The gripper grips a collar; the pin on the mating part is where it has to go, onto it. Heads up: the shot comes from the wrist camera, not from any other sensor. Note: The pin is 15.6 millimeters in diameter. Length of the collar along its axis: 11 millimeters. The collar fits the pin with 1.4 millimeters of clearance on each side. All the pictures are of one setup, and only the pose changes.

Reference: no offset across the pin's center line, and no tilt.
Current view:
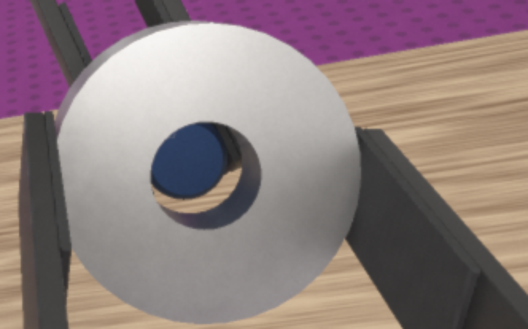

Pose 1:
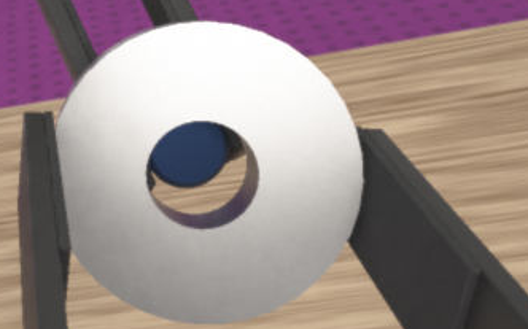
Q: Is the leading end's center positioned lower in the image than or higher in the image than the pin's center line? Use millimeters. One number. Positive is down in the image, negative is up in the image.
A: +2.1

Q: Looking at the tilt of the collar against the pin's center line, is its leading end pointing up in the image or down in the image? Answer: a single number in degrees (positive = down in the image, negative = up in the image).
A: +2

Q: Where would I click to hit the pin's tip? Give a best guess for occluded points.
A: [187, 148]

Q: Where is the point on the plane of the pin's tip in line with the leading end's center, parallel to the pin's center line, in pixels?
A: [189, 159]

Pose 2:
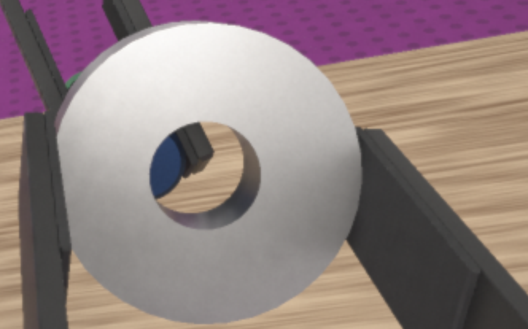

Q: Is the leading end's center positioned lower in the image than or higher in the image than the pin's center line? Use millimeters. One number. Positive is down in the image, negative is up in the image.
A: -1.5

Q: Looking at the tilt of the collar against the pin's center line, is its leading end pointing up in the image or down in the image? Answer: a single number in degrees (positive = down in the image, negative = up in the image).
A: 0

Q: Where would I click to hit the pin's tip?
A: [145, 162]

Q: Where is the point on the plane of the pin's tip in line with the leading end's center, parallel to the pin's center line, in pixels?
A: [182, 154]

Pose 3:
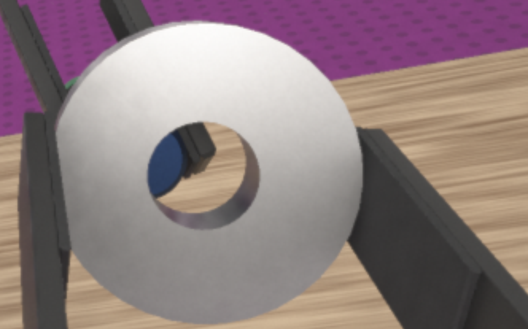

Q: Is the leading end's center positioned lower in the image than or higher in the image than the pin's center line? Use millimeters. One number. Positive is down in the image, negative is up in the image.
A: +0.1

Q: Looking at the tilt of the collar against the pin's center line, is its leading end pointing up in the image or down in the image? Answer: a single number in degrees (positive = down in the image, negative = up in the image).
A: -2

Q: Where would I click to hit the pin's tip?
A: [145, 159]

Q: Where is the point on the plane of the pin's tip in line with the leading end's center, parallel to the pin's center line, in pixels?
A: [189, 160]

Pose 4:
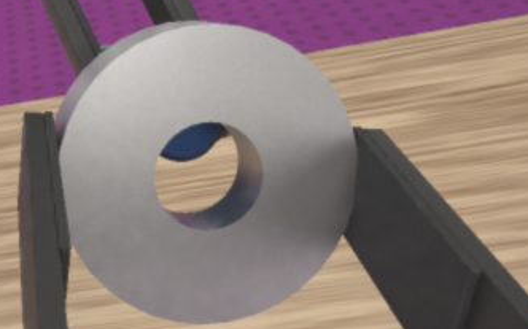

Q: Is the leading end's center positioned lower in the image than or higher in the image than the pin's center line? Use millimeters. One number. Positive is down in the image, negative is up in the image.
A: +5.0

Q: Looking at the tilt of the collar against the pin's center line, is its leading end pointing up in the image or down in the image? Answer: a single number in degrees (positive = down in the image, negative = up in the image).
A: 0

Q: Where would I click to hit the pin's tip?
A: [183, 123]

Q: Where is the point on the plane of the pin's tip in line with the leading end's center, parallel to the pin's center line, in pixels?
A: [170, 149]

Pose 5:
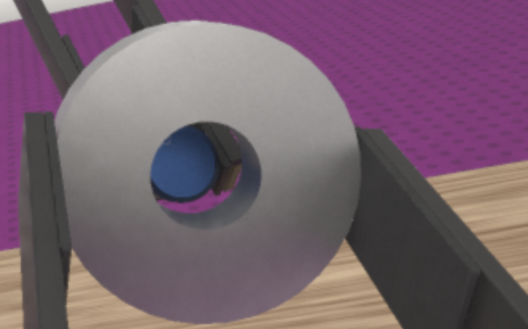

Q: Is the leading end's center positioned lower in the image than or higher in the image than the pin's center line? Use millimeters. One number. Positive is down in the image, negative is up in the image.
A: -0.4

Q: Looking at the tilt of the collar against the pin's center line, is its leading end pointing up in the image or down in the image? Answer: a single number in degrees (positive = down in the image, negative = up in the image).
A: -11

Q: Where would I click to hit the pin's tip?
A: [181, 163]

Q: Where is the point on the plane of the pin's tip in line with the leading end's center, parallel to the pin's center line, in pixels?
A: [169, 161]

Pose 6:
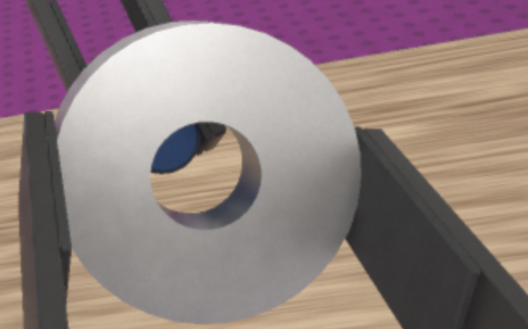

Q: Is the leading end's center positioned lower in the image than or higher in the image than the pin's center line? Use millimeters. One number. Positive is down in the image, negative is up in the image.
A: +0.9

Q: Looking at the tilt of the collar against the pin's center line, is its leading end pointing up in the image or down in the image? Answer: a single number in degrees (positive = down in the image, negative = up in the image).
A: 0

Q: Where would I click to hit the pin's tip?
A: [163, 137]

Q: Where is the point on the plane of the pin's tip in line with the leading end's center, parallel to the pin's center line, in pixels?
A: [165, 142]

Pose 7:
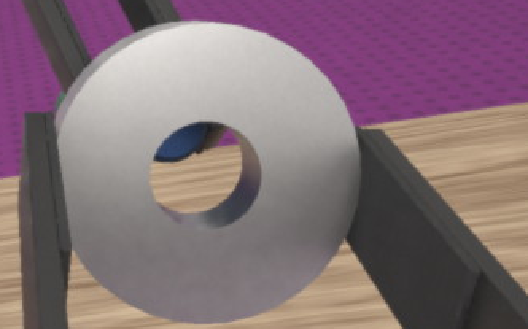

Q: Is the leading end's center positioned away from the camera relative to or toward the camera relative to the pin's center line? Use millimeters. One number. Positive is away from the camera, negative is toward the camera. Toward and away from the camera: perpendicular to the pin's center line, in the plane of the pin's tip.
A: +1.6

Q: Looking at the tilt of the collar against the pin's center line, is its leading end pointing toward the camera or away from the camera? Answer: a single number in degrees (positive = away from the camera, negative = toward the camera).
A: +2

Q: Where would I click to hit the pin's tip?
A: [169, 123]

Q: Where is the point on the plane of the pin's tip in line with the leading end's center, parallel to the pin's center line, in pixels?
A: [170, 156]
